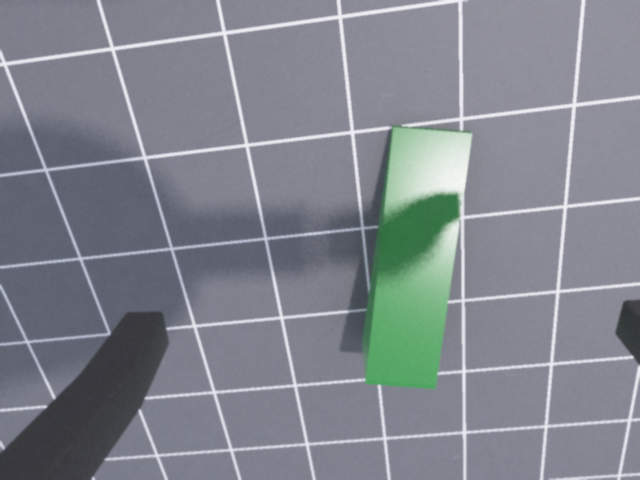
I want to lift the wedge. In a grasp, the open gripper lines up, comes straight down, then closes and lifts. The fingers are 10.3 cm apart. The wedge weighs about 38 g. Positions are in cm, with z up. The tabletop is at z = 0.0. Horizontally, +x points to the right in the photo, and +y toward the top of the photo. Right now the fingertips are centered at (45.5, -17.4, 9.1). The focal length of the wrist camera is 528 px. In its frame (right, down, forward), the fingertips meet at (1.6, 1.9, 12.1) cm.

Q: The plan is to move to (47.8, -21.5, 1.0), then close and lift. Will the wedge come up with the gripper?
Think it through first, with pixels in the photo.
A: Open fingertips: (291, 290) and (551, 283)
Their height above the table: 1.0 cm
Way in: clear.
The fingers overlap it by 1.0 cm from their tips.
Width at the pads: 2.9 cm
Once gripped, the pads press on it about 5° from head-on.
Weight: about 38 g
Center of mass: (408, 287), 0.1 cm horizontally from the middle of where it's gripped
The pads can hold that.
Answer: Yes
